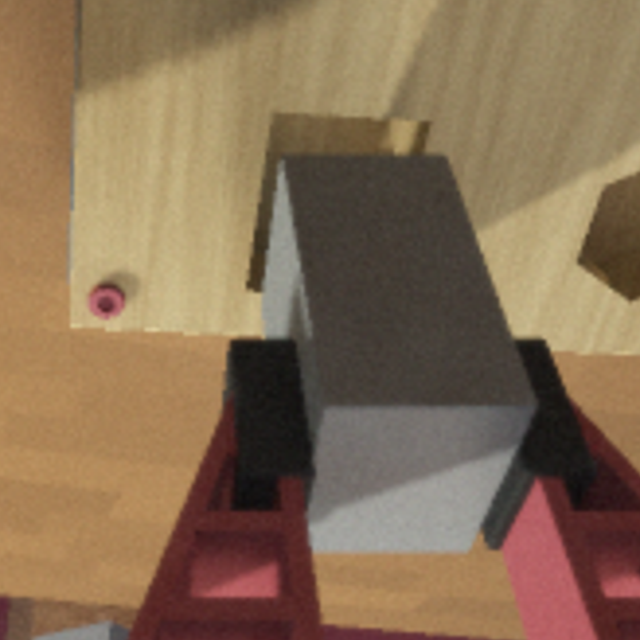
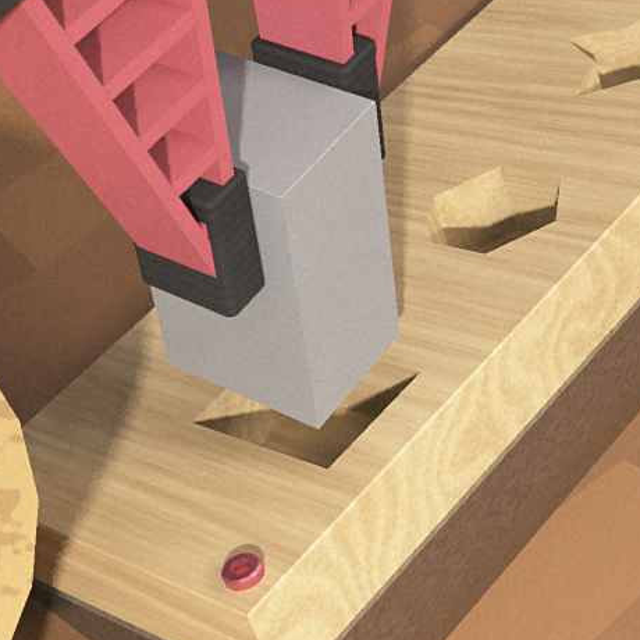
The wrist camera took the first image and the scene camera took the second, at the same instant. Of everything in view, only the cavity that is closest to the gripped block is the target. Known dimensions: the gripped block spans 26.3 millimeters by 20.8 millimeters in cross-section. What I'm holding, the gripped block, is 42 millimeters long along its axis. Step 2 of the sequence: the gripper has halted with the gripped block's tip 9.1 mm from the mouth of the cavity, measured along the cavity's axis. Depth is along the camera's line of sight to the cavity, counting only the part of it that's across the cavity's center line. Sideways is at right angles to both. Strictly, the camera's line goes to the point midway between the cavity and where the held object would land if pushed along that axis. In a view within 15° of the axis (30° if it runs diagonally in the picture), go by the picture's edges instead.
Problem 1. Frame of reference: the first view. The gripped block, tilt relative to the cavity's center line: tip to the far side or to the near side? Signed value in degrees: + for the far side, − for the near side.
-12
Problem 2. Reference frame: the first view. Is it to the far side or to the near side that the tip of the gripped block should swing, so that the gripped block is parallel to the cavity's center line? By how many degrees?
far side, 12°
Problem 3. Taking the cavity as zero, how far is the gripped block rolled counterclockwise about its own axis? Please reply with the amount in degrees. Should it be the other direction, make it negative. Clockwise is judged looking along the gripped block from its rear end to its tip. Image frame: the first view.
4
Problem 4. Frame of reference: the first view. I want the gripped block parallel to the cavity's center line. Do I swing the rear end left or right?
right
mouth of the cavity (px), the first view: [333, 210]
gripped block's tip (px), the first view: [346, 235]
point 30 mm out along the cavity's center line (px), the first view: [380, 314]
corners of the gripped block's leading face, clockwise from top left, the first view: [280, 153], [445, 153], [402, 306], [260, 306]
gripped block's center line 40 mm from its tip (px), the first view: [399, 470]
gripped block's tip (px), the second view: [283, 349]
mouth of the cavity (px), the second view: [304, 397]
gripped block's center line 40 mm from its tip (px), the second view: [246, 132]
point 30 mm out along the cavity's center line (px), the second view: [240, 233]
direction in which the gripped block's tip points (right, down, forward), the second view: [0.14, 0.68, 0.72]
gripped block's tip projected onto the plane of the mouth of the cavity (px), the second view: [302, 396]
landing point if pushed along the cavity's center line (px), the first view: [333, 208]
